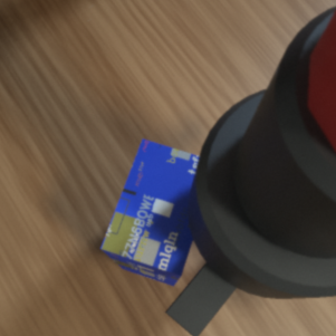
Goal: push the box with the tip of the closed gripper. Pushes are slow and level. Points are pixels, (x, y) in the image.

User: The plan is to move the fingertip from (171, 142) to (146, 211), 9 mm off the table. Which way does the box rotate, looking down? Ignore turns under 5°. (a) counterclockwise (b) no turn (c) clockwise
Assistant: a
